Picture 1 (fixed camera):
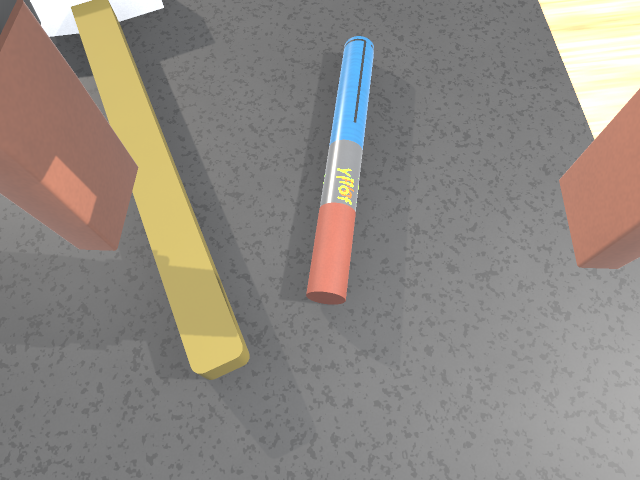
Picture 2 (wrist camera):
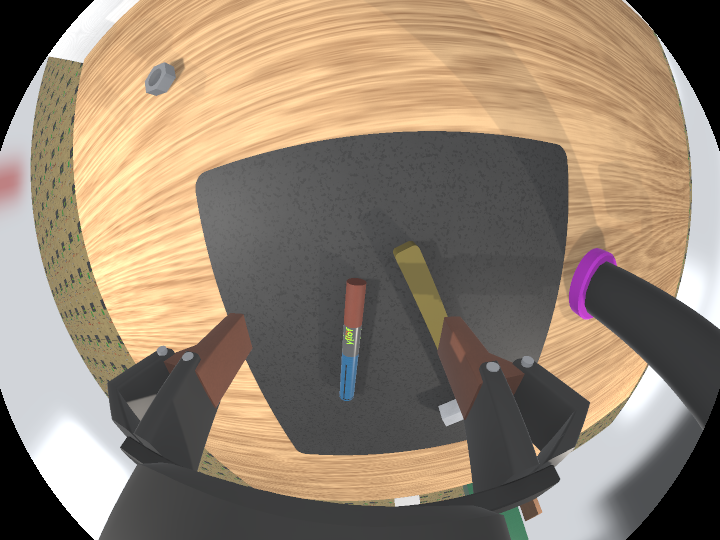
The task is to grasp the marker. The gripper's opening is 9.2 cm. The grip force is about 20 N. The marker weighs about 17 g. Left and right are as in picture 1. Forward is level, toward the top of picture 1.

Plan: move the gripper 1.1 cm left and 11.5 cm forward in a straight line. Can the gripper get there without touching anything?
Yes.
